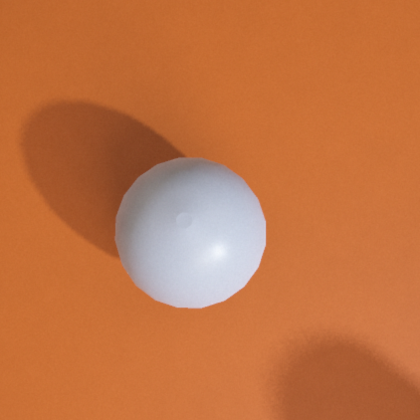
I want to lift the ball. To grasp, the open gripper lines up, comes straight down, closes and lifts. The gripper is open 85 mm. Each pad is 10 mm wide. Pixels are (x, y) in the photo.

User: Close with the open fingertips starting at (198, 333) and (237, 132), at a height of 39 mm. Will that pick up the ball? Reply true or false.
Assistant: true
